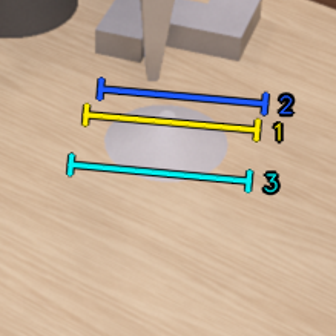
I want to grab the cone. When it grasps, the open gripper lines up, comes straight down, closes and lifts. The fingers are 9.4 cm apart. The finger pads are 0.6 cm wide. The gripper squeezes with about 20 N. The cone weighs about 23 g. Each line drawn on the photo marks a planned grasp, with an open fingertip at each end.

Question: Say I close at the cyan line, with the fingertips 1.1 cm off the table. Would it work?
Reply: No
